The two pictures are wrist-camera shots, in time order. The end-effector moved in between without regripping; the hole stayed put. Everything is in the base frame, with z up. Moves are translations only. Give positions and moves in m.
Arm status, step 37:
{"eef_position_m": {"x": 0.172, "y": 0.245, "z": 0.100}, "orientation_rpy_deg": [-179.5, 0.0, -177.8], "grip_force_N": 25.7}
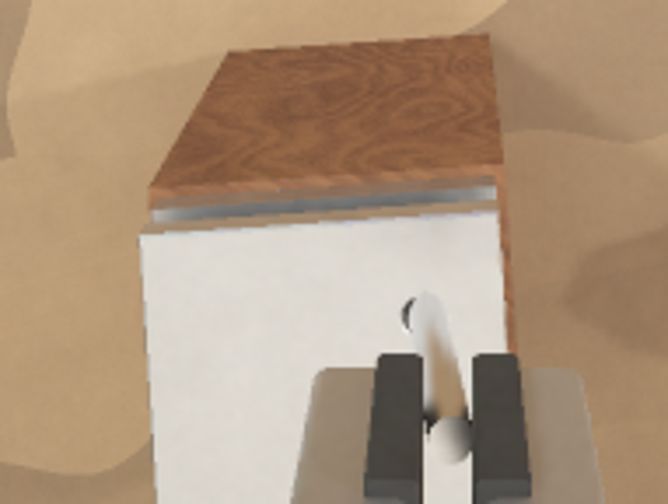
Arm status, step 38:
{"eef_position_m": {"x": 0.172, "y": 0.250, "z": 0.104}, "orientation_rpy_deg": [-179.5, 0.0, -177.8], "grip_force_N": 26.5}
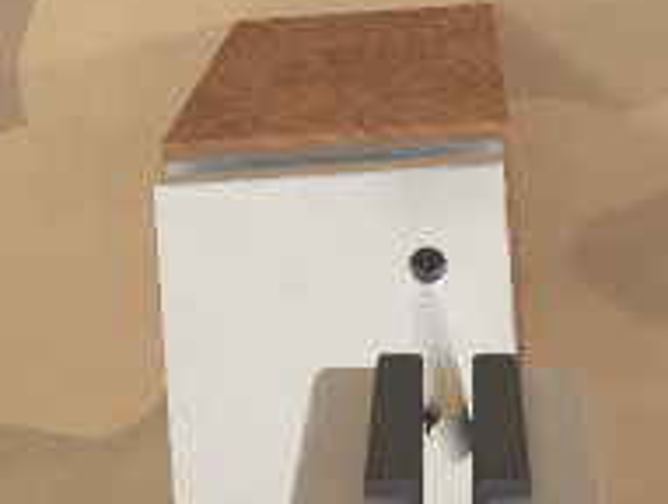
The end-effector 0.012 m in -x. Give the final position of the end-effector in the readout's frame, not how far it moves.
{"x": 0.160, "y": 0.250, "z": 0.104}
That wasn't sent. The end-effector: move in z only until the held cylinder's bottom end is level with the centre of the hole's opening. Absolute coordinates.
{"x": 0.172, "y": 0.250, "z": 0.092}
